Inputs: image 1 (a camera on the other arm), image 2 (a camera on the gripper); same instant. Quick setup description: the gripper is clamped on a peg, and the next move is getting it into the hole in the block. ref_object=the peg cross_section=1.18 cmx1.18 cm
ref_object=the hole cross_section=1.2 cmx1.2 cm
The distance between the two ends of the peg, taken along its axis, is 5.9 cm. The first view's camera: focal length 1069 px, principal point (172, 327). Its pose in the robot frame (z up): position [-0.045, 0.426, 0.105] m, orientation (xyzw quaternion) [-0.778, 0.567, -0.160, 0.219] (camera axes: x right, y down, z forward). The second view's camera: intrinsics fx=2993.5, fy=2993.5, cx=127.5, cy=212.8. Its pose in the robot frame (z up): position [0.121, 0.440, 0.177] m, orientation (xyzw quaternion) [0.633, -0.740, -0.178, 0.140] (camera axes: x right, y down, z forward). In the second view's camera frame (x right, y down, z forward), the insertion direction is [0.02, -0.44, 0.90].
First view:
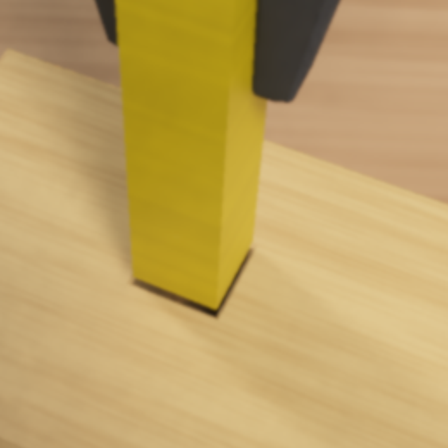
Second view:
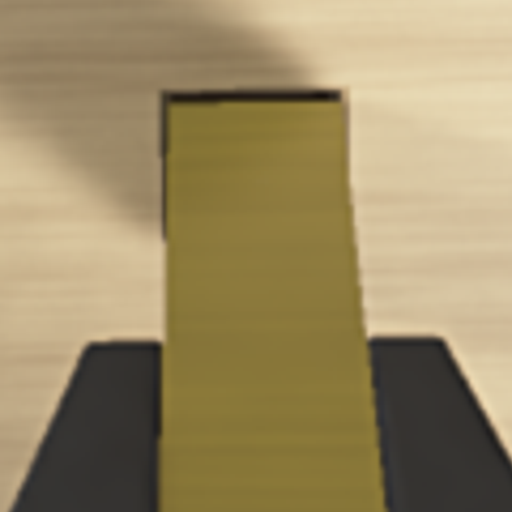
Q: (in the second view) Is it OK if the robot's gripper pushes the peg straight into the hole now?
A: Yes. It's lined up and straight, so push it straight in.
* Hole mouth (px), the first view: (193, 264)
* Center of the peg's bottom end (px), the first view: (193, 258)
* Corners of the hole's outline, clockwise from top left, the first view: (171, 215), (253, 246), (216, 315), (131, 282)
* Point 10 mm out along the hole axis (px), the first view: (194, 217)
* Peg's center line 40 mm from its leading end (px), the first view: (199, 23)
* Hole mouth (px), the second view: (255, 174)
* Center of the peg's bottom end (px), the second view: (256, 181)
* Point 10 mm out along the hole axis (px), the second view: (258, 238)
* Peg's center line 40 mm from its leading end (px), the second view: (268, 483)
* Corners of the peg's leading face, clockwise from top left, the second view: (168, 104), (342, 101), (341, 256), (172, 258)
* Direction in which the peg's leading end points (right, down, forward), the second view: [0.02, -0.44, 0.90]
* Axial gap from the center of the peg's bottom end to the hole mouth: 1 mm
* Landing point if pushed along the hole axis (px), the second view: (255, 173)
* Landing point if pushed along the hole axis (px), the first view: (193, 263)
